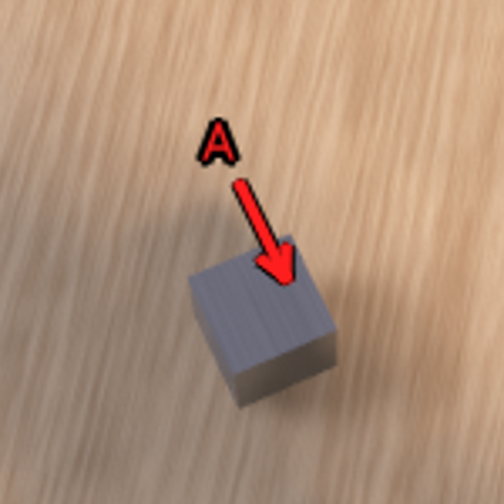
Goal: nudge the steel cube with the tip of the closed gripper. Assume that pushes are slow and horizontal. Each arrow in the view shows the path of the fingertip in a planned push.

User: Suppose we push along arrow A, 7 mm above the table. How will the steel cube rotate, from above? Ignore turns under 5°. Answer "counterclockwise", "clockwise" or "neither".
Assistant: clockwise
